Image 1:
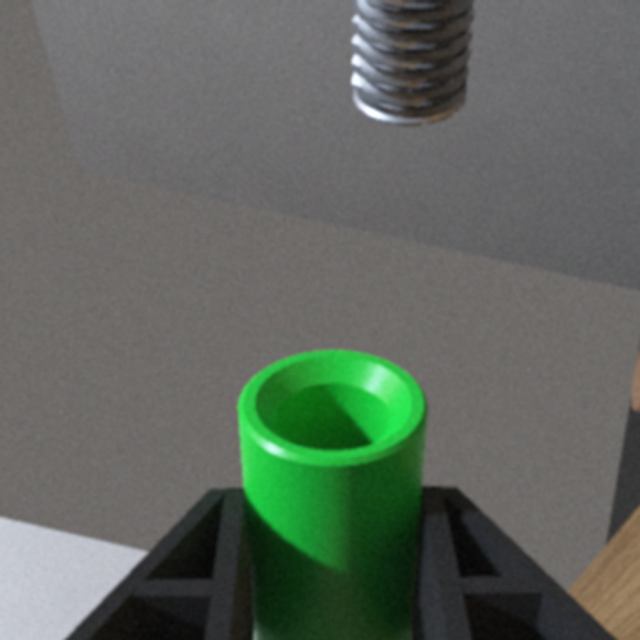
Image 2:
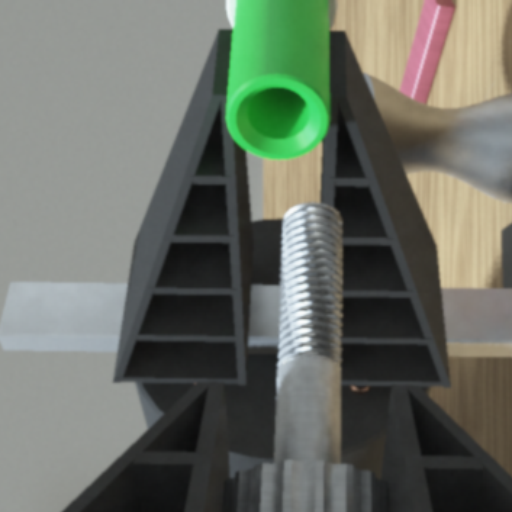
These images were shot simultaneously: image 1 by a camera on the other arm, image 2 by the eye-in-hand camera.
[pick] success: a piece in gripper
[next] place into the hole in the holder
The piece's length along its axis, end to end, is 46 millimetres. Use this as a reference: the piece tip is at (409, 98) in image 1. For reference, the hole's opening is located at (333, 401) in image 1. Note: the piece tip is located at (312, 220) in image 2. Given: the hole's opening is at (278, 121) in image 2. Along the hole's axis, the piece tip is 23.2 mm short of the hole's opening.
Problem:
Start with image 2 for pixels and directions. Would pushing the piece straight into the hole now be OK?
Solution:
No. Swing the piece's back end 6.8° closer to the camera, pivoting on its leading end. Move the piece 5.2 mm left and 3.1 mm farther from the camera. Then push it straight in.
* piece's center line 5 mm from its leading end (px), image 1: (412, 25)
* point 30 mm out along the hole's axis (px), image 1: (334, 9)
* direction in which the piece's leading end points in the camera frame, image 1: [0.02, 0.62, 0.78]
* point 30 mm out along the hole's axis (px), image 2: (272, 274)
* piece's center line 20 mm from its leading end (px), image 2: (309, 351)
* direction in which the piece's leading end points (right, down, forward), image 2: [0.02, -0.91, 0.40]
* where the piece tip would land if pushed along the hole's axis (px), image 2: (313, 104)
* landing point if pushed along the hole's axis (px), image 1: (395, 378)
